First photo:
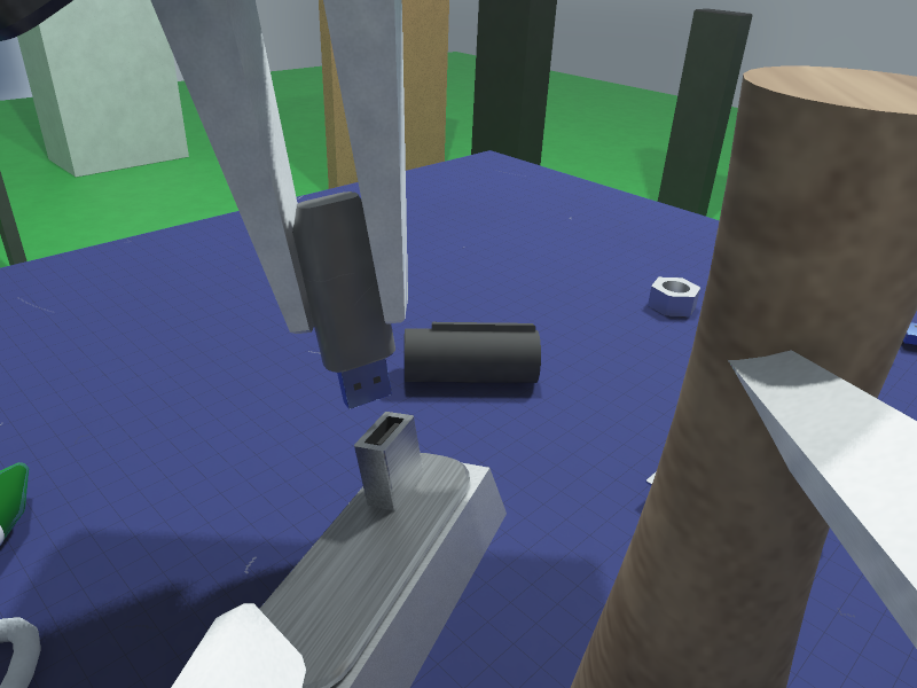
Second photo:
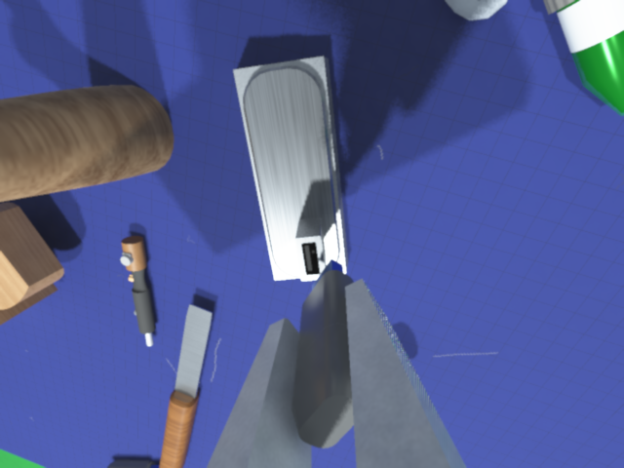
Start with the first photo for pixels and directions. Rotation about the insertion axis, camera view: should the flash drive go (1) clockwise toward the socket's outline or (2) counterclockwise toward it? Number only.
2

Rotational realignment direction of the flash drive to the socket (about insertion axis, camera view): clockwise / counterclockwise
counterclockwise

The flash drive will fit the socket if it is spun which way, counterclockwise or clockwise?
counterclockwise

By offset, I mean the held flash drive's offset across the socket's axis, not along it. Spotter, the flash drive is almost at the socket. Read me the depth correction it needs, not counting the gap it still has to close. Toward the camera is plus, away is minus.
+5 mm

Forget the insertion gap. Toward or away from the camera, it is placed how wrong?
Too far away from the camera

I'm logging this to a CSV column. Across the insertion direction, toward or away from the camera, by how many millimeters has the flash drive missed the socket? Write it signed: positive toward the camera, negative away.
-5

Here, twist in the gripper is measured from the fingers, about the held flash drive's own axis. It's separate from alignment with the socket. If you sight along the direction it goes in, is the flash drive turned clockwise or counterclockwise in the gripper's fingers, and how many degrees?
Counterclockwise, 27 degrees

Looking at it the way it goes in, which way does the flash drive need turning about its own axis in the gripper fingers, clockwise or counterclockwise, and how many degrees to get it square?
27° clockwise

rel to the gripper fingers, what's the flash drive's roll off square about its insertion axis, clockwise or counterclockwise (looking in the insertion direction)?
counterclockwise

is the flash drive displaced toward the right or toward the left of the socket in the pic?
toward the left

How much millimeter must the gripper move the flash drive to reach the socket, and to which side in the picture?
2 mm to the right
